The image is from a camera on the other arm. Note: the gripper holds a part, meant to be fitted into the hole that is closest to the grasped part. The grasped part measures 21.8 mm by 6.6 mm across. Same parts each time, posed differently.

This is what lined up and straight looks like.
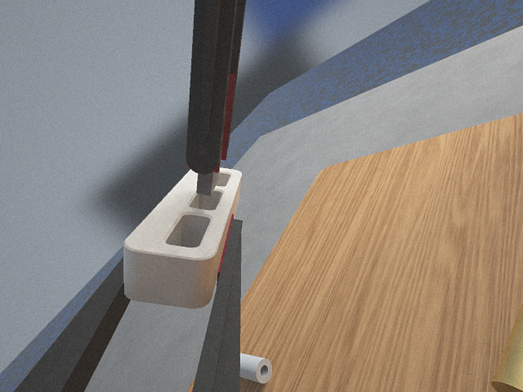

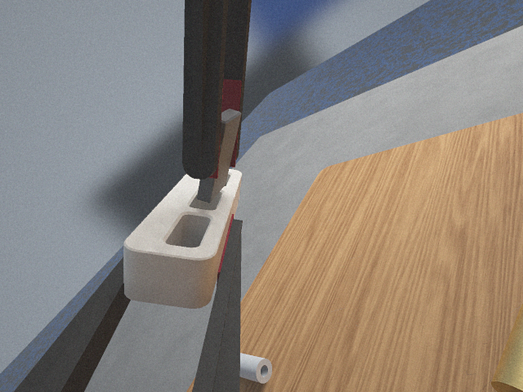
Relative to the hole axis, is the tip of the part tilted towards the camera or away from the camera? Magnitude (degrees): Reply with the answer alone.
Away, 9°
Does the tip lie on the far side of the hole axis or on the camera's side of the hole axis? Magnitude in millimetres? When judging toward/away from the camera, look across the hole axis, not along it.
Camera's side, 0.6 mm
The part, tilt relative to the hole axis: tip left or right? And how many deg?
Left, 5°
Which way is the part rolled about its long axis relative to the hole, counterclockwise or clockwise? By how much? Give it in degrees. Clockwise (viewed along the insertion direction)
Clockwise, 10°
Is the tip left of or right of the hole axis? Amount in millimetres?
Right, 1.9 mm
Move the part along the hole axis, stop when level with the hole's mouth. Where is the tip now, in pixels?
x=211, y=198
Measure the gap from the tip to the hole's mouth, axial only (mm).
3.2 mm

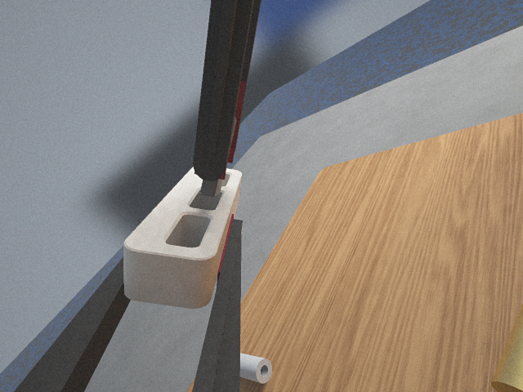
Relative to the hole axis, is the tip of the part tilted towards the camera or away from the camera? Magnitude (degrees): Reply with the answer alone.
Towards, 14°
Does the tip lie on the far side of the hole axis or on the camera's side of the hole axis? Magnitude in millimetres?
Camera's side, 3.1 mm
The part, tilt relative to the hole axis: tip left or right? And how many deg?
Left, 7°
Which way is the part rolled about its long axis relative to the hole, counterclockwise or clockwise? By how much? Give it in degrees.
0°
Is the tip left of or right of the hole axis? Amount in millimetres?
Right, 1.3 mm
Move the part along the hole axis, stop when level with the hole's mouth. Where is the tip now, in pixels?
x=209, y=200
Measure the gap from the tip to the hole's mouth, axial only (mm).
3.1 mm

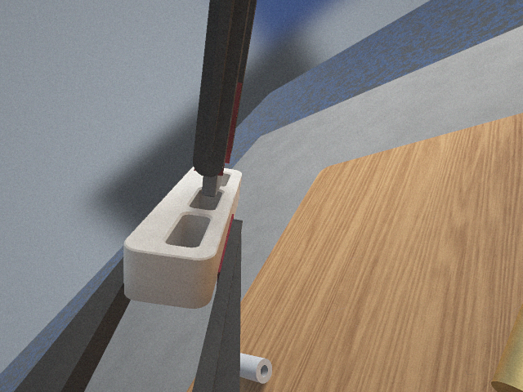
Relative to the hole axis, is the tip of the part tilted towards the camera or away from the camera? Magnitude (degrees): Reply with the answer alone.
0°
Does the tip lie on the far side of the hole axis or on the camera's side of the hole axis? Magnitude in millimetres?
Far side, 6.7 mm
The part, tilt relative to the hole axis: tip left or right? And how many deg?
0°
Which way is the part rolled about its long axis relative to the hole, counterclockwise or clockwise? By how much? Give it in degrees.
0°
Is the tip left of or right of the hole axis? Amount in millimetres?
Right, 2.1 mm
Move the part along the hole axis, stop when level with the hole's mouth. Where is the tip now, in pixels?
x=211, y=193
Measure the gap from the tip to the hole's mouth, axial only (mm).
2.0 mm

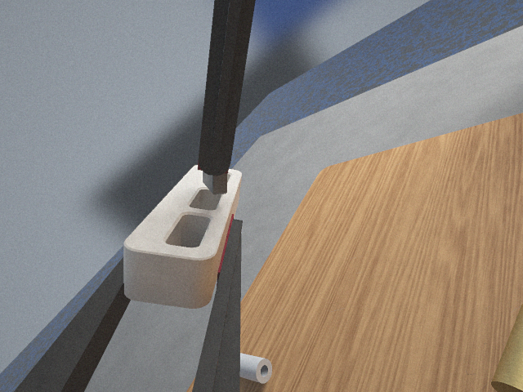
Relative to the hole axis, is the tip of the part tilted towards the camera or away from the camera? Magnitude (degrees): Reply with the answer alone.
Towards, 5°
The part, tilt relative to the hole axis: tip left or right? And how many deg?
Right, 5°
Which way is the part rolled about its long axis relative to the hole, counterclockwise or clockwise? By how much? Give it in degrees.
Counterclockwise, 23°
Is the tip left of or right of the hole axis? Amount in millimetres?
Right, 2.9 mm
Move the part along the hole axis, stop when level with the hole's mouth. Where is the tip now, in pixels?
x=213, y=198
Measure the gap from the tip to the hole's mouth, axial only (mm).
4.9 mm

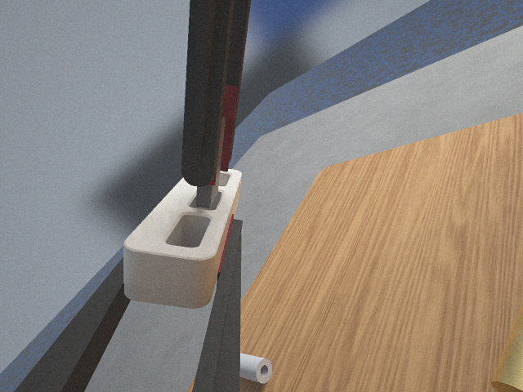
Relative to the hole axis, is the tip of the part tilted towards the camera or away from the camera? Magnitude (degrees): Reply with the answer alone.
0°
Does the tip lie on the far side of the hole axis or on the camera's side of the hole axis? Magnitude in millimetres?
Camera's side, 2.5 mm
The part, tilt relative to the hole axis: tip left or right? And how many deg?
0°
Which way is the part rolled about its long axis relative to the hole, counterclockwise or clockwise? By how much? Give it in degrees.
0°
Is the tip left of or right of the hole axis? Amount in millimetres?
Right, 0.2 mm
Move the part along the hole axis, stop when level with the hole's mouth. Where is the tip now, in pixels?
x=207, y=199
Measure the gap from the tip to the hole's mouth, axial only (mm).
0.2 mm

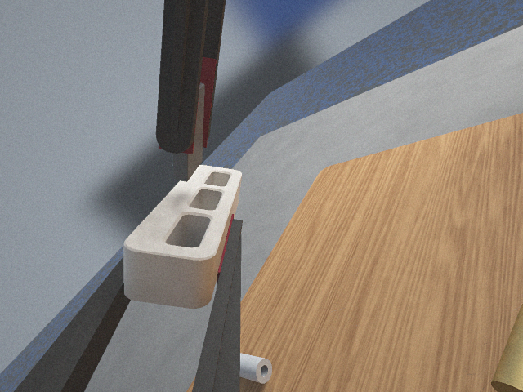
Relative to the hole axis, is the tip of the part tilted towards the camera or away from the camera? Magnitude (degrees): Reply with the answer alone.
Away, 11°
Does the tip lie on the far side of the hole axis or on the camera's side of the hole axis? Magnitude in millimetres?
Far side, 1.7 mm
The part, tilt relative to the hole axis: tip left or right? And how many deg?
Right, 2°
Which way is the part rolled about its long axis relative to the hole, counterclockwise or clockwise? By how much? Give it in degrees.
Clockwise, 4°
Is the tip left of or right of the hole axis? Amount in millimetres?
Left, 9.5 mm
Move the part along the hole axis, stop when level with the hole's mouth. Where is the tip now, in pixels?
x=186, y=194
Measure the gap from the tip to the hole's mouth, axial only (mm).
11.9 mm

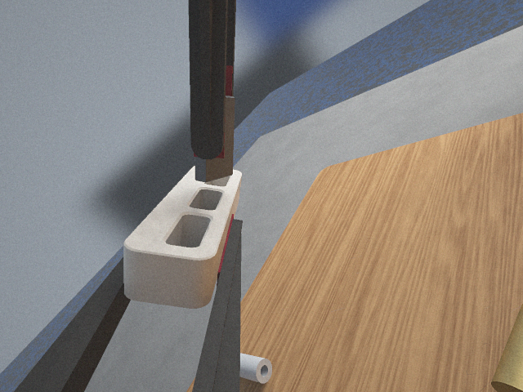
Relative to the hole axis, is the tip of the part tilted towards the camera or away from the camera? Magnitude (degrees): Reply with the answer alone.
Towards, 5°
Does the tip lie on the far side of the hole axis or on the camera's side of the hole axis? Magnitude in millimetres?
Far side, 2.9 mm
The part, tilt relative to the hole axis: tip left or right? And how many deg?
Right, 5°
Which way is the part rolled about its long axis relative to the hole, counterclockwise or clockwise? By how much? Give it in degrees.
Clockwise, 27°
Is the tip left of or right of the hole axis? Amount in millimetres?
Right, 2.7 mm
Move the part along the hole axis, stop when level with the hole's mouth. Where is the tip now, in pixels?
x=212, y=195
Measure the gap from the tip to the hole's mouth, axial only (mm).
9.2 mm
